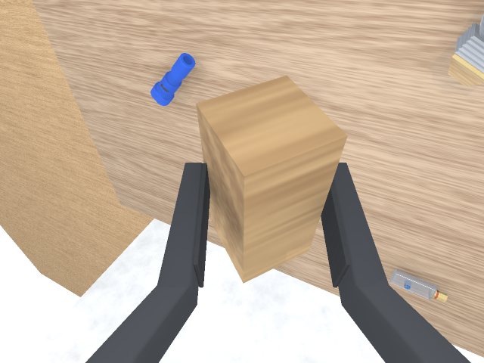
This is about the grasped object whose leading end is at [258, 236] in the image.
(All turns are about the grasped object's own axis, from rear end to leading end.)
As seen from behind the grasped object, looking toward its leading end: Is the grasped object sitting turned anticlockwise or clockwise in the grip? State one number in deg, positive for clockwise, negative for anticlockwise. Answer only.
-26.8

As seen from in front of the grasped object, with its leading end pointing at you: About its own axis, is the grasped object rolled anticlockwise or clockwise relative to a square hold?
Clockwise

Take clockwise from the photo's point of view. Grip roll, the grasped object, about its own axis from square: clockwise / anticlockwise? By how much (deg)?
Anticlockwise, 26.8 degrees
